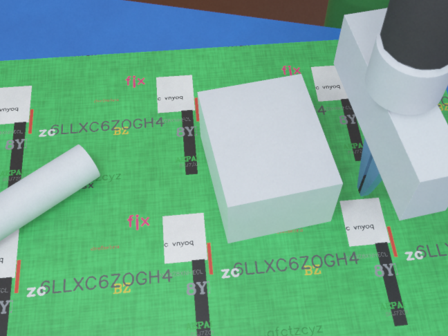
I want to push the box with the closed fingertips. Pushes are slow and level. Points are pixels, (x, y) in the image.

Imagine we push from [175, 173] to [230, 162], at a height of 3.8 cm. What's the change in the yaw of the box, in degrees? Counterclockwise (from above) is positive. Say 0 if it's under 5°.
0
